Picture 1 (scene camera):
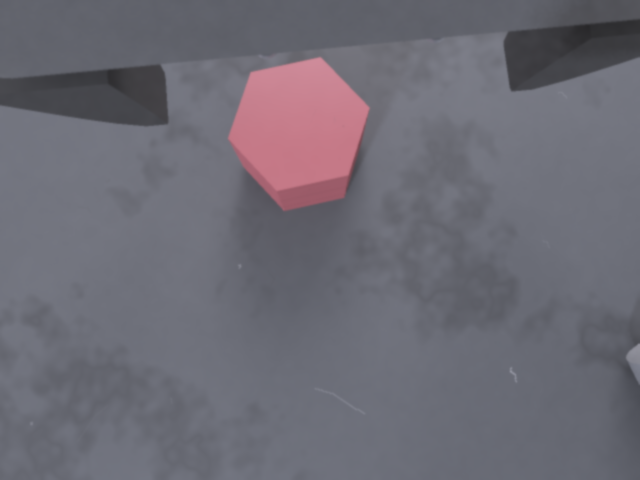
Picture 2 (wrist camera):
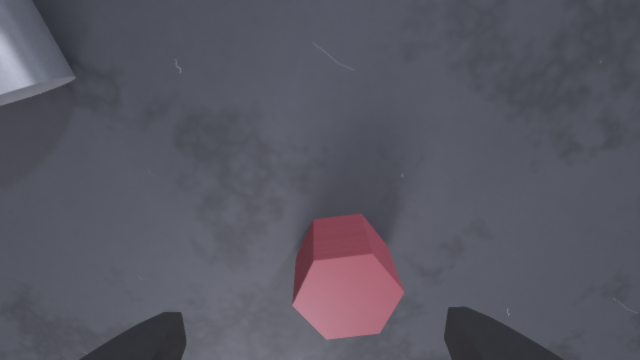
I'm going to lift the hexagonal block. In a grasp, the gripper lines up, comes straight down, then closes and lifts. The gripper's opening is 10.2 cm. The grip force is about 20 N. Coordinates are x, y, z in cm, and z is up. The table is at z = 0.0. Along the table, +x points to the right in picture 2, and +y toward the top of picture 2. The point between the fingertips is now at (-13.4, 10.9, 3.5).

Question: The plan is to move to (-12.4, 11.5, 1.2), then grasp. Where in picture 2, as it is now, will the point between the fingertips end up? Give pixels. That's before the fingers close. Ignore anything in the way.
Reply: (337, 275)

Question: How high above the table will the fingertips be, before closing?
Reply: 1.2 cm

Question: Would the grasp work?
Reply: Yes.

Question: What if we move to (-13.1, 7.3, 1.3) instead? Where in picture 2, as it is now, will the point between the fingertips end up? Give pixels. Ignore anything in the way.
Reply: (321, 351)
